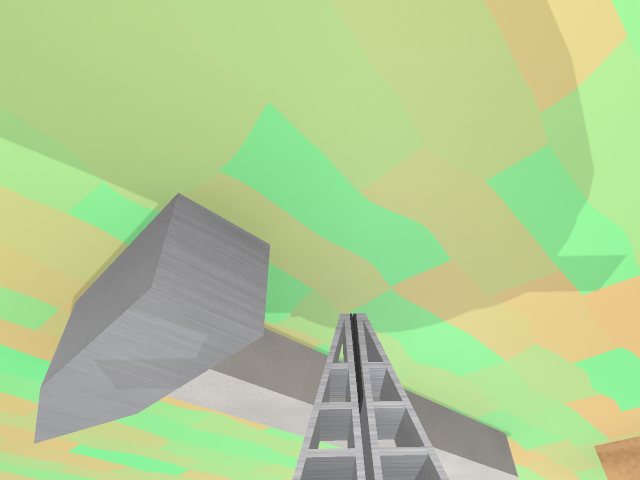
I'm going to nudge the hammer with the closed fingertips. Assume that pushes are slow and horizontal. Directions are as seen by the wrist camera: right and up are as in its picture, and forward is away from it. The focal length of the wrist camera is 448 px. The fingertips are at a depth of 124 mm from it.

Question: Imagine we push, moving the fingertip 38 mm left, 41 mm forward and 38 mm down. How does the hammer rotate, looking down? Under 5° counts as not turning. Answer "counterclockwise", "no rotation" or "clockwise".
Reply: clockwise

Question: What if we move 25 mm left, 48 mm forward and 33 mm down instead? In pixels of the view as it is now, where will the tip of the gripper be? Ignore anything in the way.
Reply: (276, 387)
